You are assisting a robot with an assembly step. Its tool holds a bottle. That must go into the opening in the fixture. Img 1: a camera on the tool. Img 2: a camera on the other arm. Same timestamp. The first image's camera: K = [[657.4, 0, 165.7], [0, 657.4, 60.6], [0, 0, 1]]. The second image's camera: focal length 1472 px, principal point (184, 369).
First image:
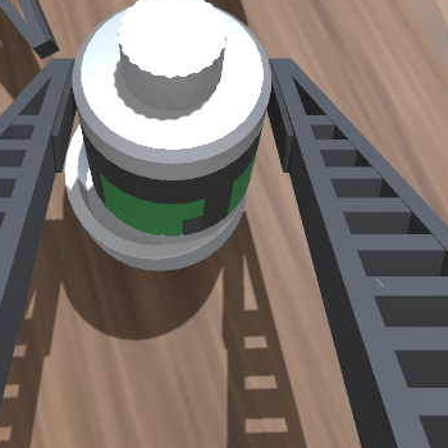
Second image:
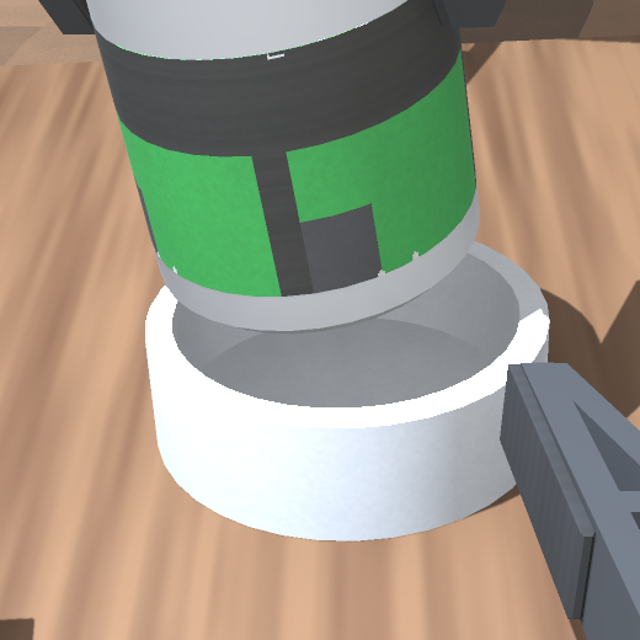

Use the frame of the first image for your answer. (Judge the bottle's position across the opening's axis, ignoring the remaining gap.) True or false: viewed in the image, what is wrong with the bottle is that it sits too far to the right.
True
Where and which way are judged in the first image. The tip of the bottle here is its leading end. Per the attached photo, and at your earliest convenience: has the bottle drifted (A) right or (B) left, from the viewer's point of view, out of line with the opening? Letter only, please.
A
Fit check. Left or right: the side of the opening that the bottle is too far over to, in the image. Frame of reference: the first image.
Right
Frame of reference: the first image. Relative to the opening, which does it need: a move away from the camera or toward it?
away
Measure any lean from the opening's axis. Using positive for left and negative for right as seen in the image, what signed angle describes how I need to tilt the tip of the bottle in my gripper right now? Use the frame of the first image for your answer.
-6°
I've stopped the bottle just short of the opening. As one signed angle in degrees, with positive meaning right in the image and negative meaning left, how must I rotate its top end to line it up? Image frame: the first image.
-6°
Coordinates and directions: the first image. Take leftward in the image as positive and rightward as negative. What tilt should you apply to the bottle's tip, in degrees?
-6°
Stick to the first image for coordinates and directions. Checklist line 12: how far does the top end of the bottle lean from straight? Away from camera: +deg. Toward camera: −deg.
6°
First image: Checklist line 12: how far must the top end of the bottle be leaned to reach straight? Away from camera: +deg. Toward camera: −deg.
-6°
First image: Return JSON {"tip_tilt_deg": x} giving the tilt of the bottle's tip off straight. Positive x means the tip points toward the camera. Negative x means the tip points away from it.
{"tip_tilt_deg": 6}
